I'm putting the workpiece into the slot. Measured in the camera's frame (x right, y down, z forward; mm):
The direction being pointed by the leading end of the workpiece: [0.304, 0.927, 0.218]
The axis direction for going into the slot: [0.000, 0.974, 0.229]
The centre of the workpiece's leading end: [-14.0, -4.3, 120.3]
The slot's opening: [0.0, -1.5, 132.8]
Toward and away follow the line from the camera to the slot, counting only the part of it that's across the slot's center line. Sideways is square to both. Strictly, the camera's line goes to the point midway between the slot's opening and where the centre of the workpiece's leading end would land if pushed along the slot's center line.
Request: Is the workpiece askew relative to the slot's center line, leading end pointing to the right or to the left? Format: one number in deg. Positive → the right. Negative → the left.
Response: 18
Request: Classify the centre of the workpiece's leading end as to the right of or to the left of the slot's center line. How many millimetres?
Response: 14.6 mm left
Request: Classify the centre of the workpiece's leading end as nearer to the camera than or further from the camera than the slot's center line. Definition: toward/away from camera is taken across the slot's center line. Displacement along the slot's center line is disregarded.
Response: nearer
